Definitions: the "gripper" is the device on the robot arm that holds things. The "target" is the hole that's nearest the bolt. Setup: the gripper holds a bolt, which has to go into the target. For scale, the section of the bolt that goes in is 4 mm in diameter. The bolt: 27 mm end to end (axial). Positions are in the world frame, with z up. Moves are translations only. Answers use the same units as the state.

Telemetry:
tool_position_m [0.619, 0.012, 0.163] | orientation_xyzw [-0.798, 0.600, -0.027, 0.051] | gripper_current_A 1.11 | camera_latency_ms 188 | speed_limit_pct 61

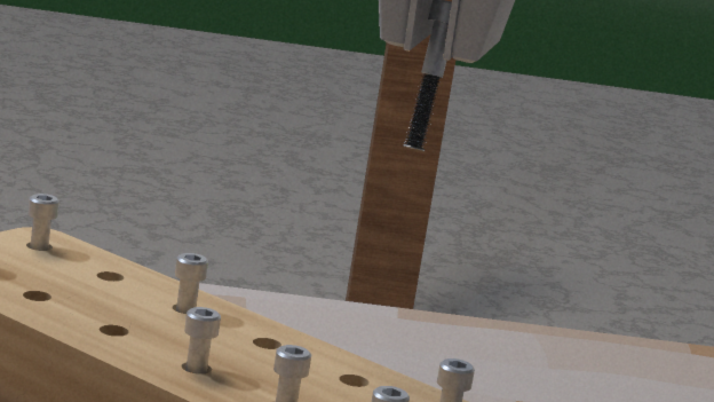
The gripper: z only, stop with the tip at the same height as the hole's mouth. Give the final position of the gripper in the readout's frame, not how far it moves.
[0.619, 0.012, 0.119]
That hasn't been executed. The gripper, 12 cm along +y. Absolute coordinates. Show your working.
Now at [0.619, 0.012, 0.163]
Move by [0.000, 0.120, 0.000]
x: 0.619 + 0.000 = 0.619
y: 0.012 + 0.120 = 0.132
z: 0.163 + 0.000 = 0.163
Answer: [0.619, 0.132, 0.163]
